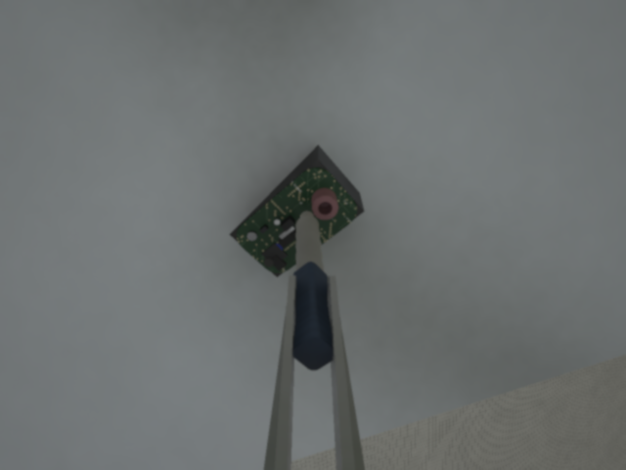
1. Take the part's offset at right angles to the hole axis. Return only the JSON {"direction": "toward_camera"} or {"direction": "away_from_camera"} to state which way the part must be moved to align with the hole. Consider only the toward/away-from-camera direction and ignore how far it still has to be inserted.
{"direction": "toward_camera"}

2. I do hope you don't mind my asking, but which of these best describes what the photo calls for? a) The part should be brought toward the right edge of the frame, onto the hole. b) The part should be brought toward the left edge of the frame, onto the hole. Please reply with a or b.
a

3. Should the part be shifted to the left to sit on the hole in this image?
No

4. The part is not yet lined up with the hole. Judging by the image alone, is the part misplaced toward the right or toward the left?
Toward the left
